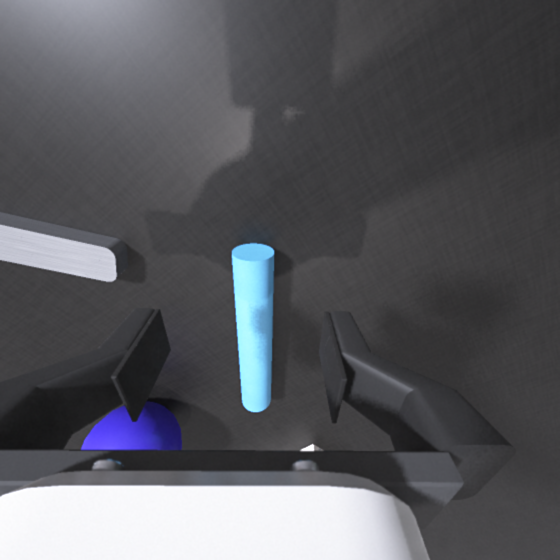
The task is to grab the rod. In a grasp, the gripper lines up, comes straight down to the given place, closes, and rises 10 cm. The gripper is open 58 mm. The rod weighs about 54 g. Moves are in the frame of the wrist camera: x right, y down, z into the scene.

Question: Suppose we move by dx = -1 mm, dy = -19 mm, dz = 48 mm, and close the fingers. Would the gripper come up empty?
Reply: Yes.

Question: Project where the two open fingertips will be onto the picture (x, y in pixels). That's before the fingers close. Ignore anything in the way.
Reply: [203, 278] and [306, 280]

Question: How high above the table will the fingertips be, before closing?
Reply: 22 mm

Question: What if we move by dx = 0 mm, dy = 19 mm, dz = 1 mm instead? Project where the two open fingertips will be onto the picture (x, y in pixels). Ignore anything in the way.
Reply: [167, 379] and [321, 381]

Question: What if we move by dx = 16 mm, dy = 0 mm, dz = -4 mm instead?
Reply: [205, 332] and [367, 334]

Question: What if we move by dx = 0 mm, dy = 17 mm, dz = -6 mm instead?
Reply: [158, 381] and [323, 383]

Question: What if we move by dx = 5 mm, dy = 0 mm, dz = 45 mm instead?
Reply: [211, 313] and [316, 315]
